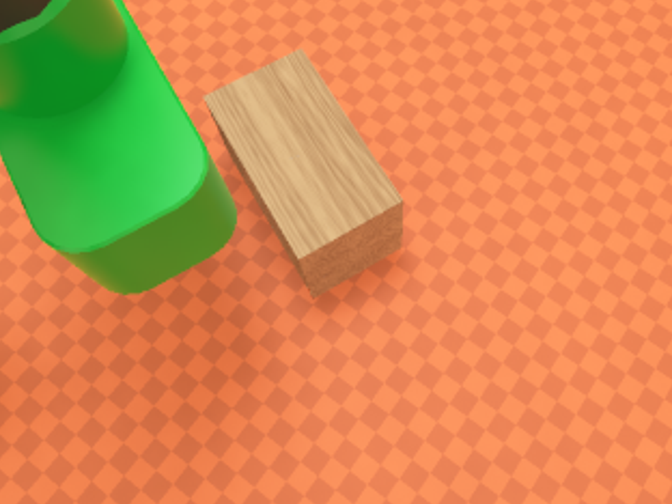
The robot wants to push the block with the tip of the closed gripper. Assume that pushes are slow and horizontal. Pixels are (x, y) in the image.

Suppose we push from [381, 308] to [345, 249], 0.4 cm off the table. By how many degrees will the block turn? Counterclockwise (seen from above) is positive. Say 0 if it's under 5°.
0
